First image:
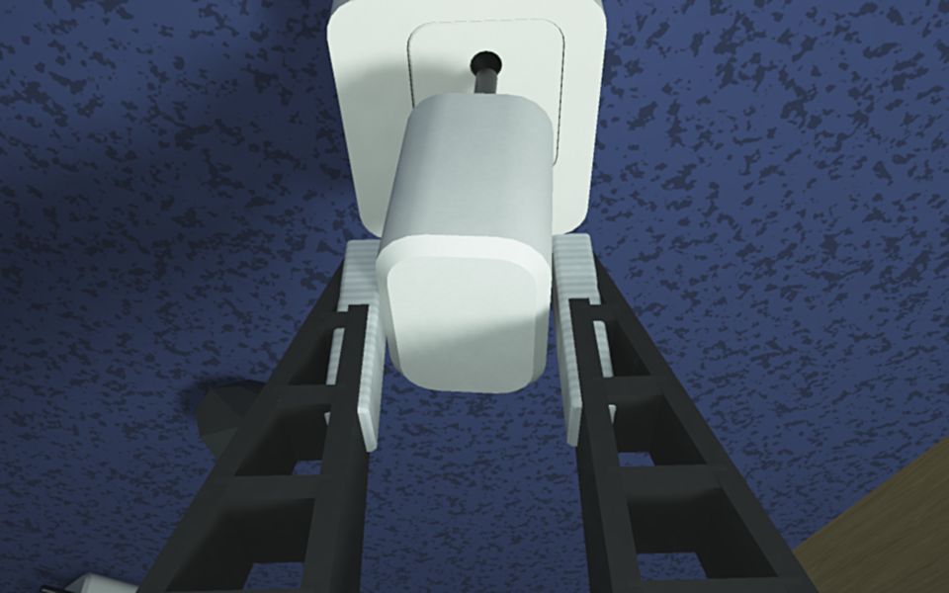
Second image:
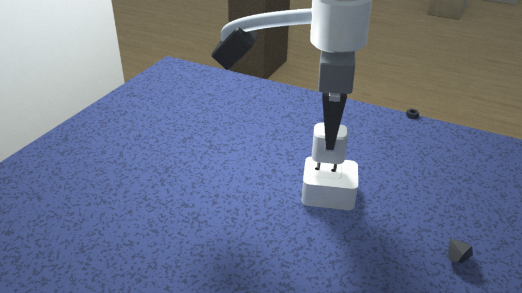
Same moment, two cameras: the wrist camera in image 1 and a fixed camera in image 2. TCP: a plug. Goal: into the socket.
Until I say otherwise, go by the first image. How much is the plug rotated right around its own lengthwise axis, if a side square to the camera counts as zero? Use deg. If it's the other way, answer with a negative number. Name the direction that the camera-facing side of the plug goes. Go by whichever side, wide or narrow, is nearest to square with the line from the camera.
-6

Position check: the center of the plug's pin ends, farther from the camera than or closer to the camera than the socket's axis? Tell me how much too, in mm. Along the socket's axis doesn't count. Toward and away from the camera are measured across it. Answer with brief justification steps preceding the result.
The first image: tip at (487, 117), socket at (486, 106)
The second image: tip at (326, 168), socket at (325, 169)
Let g be the gap along the axis, d the offset away from the first image's camera, and s the offset to the right in the first image
s ≈ 0.1 mm
In the first image it looks 2.2 mm out along the axis: 0.57 g + 0.82 d = 2.2
In the second image it looks 1.7 mm out along the axis: 0.8 g + 0.03 d + 0.6 s = 1.7
Solving: g = 2.0 mm, d = 1.3 mm
Final answer: Farther, 1.3 mm

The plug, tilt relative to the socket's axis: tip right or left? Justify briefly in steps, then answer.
Tip at (487, 117)
50 mm back along its center line: (467, 299)
If it were straight, that would be at (495, 299)
The difference has a component of 27.7 px left
At about 6.15 px/mm, that's 27.7 / 6.15 = 4.5 mm
Its rear end leans asin(4.5 / 50) = 5° that way, so its tip points right
Final answer: Right

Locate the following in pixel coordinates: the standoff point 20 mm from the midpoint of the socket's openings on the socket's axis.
(489, 168)

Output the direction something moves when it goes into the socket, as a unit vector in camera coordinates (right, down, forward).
[-0.01, -0.74, 0.67]

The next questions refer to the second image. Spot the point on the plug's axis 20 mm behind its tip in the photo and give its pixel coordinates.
(328, 155)

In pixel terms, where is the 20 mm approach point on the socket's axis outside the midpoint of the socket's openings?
(327, 155)

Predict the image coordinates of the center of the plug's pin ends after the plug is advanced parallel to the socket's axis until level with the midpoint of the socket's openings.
(326, 169)

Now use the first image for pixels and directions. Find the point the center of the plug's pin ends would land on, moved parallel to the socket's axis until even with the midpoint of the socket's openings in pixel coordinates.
(487, 111)
